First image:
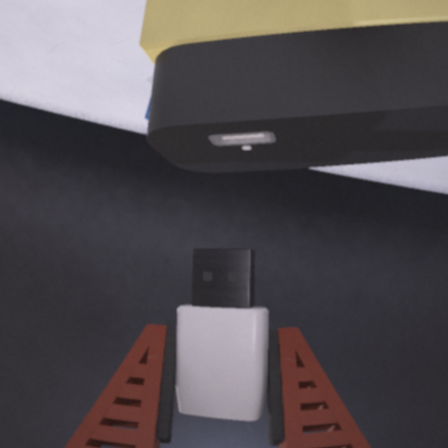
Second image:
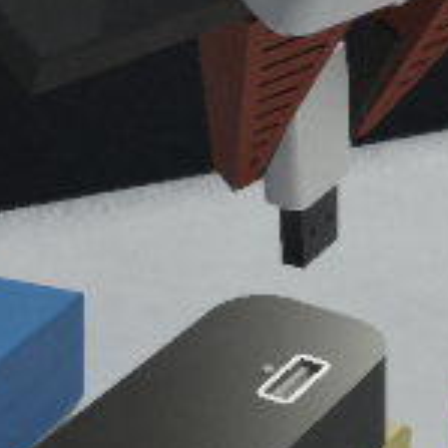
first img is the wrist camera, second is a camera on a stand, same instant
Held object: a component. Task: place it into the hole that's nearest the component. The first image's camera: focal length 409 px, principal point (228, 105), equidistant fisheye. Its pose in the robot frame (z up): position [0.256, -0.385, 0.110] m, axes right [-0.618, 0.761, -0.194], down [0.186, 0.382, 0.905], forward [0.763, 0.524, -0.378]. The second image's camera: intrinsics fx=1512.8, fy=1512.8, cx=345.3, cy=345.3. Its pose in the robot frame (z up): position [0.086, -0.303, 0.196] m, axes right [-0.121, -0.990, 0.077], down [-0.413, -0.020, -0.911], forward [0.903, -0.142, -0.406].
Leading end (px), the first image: (224, 249)
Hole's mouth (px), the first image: (242, 139)
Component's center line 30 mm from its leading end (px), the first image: (221, 391)
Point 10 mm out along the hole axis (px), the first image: (242, 182)
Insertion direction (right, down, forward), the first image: [0.02, -0.91, 0.42]
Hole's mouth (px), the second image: (294, 378)
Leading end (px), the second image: (310, 251)
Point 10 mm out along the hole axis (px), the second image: (292, 330)
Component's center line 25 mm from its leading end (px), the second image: (305, 114)
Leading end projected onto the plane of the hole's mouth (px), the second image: (314, 373)
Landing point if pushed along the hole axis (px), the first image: (226, 136)
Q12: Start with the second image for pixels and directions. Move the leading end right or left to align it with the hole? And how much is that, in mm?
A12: Left, 3.6 mm
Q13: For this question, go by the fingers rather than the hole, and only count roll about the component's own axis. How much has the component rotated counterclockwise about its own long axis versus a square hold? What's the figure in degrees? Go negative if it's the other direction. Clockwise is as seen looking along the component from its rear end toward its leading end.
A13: 16
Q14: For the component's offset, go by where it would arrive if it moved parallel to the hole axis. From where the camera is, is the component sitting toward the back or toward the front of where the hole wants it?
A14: back
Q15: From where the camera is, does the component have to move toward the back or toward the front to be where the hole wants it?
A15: front
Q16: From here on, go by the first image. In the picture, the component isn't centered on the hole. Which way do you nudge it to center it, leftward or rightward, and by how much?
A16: Rightward, 3.5 mm
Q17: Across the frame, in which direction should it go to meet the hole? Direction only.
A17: right
